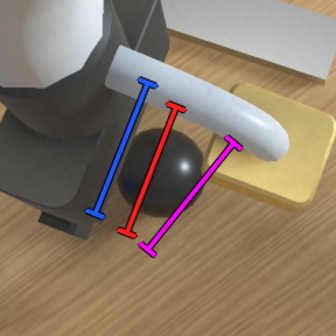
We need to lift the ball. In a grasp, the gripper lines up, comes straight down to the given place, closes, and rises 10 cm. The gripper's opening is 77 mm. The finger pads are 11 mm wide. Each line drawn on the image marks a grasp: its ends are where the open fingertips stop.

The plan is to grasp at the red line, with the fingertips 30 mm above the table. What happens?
It's held firmly, and lifts cleanly.
